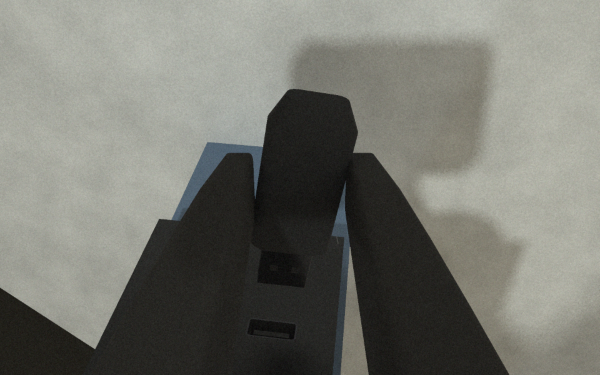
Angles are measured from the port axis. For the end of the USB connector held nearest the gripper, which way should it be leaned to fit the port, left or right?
left
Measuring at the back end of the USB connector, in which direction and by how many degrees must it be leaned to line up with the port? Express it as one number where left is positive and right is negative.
+9°
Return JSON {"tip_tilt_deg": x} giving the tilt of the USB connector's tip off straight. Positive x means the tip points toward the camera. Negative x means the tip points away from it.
{"tip_tilt_deg": 5}
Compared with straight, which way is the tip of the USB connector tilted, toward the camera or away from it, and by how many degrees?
Toward the camera, 5°
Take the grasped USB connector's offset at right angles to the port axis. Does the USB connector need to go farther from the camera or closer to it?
Closer to the camera, by 3.0 mm.
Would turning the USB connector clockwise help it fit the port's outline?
Yes.
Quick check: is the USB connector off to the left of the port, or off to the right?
It's off to the right.
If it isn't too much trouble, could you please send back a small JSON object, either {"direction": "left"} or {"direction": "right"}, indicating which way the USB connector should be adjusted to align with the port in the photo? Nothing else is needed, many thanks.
{"direction": "left"}
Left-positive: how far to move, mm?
2.7 mm
